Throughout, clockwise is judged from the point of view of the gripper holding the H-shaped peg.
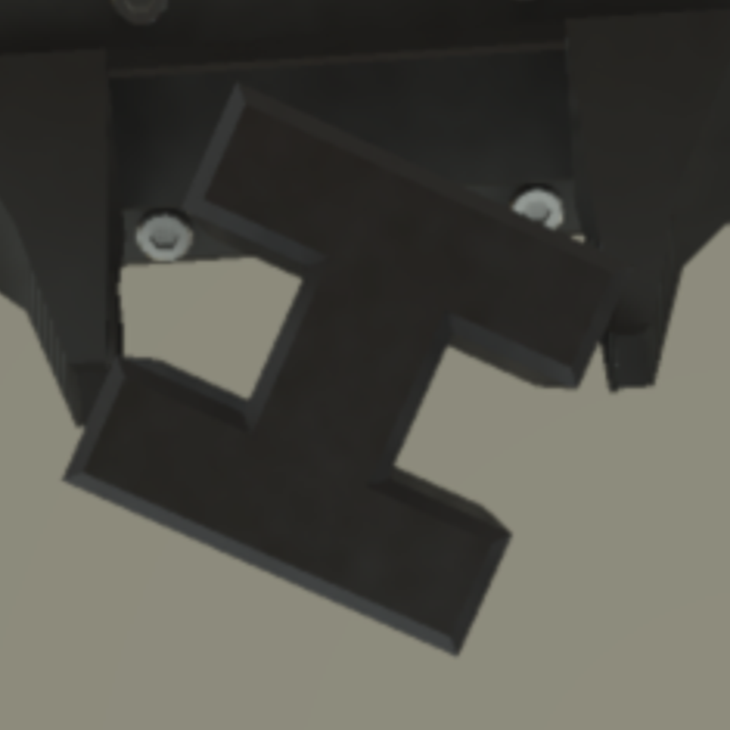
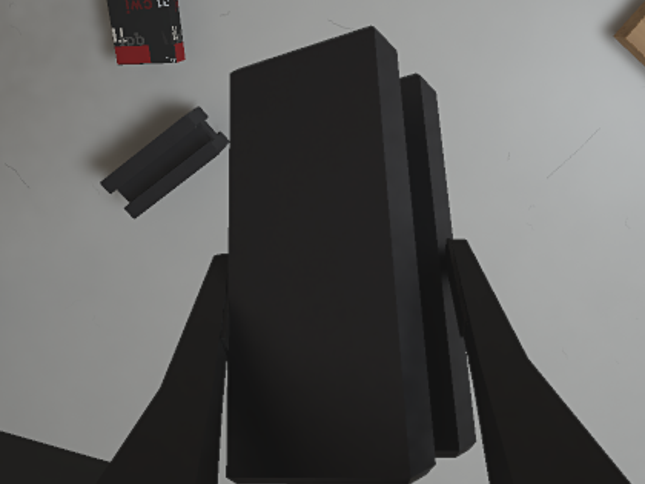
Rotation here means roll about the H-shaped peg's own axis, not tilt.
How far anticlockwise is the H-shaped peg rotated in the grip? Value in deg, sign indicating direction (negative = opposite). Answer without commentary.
29
